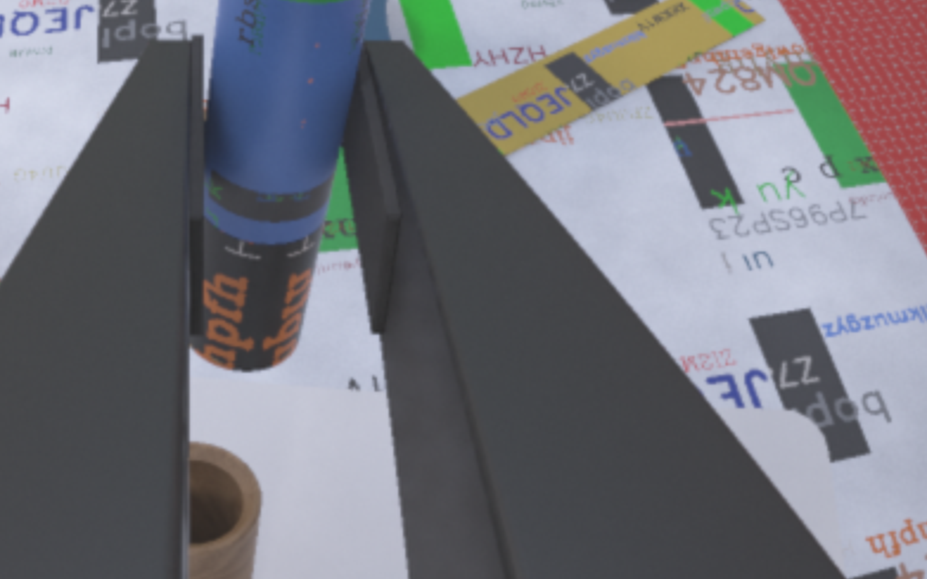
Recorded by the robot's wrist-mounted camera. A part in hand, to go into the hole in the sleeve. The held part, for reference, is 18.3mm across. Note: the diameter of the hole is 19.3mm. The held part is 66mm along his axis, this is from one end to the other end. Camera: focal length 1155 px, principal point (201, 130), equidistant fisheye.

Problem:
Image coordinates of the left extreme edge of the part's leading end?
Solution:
(181, 322)
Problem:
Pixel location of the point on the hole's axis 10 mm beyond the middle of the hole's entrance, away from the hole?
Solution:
(192, 462)
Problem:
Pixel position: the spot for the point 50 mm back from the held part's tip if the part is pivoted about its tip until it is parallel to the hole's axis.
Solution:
(261, 51)
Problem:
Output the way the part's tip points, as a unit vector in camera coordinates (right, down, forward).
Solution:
[-0.09, 0.79, 0.61]
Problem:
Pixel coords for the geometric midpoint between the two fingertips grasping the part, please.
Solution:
(274, 90)
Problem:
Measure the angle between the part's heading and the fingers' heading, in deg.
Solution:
88.3°
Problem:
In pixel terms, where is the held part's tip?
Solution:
(240, 328)
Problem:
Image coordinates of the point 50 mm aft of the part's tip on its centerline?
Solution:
(284, 57)
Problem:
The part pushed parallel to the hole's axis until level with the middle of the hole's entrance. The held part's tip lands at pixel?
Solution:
(227, 496)
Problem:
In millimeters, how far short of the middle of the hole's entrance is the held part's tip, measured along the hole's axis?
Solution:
44 mm
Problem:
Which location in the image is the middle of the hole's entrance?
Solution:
(191, 495)
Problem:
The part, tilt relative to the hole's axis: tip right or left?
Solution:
left
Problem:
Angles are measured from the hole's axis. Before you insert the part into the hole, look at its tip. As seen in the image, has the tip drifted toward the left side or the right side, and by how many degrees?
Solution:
The left side, 3.4 degrees
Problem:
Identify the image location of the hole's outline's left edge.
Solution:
(138, 491)
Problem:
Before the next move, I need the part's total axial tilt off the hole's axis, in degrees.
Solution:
3.5°
